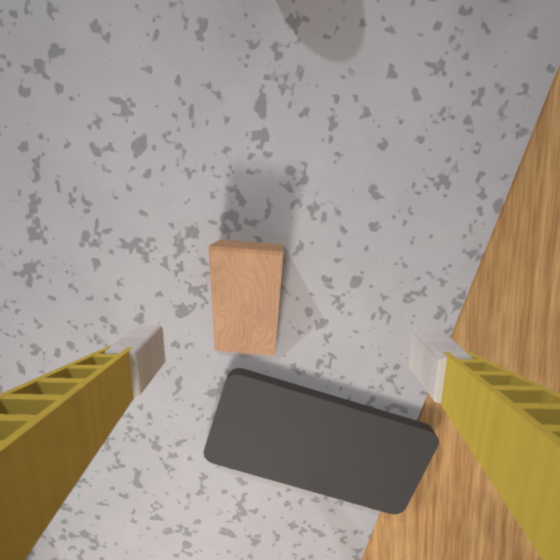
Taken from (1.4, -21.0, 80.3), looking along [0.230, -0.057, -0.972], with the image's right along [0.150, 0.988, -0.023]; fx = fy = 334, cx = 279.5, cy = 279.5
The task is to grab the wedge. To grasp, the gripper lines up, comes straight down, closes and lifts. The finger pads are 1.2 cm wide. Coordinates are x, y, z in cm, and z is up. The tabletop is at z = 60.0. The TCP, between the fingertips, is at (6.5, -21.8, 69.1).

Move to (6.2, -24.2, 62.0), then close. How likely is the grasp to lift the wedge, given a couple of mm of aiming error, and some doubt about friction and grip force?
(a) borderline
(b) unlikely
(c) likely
a

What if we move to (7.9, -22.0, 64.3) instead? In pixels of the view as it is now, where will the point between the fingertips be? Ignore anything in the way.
(286, 330)
